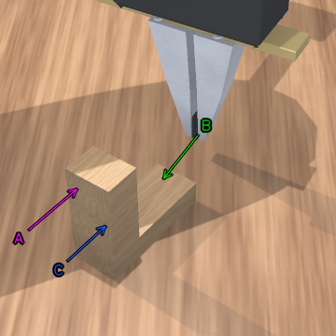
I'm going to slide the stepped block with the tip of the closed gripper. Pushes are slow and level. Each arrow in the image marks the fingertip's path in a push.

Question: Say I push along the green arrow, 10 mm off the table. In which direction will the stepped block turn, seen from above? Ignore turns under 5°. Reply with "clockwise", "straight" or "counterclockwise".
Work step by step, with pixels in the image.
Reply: The push goes from [197, 135] to [163, 178].
In the image, it goes mostly down.
The center of mass is at [121, 211]. Projected to the push's height, it's at [122, 228].
The push's line passes through the center of mass.
Pushing down, through the center of mass, slides it with almost no turn.
Answer: straight
